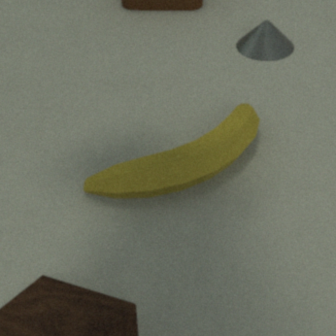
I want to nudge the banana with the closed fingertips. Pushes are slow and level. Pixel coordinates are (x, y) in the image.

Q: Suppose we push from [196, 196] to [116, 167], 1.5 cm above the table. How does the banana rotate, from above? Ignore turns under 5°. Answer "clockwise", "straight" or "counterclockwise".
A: clockwise

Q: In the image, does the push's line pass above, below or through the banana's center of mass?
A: Below it

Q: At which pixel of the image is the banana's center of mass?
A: [194, 154]

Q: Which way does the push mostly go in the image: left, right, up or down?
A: left
